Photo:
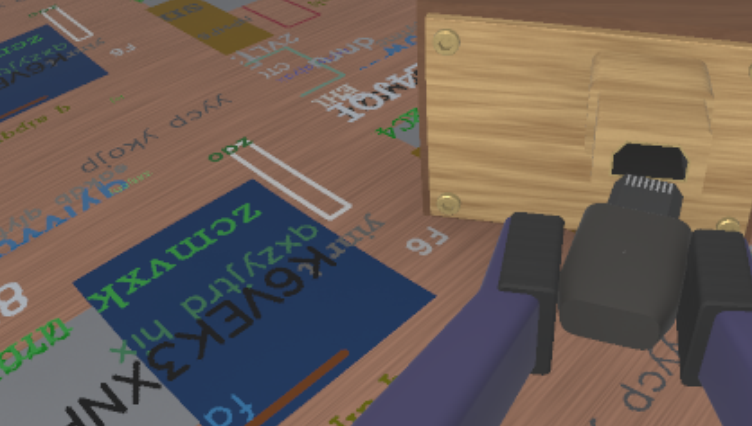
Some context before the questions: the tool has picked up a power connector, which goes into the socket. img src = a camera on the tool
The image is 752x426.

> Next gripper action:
Tilt the power connector's tail end 11° right, pivoting on its tip. Move the power connector 0.7 mm right and 5.9 mm towards the camera. Then push it straight in.
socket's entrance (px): (650, 161)
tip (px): (648, 191)
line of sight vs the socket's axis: 34°
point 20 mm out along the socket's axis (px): (653, 220)
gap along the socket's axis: 2.7 mm
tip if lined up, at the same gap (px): (651, 168)
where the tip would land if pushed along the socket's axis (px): (648, 184)
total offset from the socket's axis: 6.0 mm
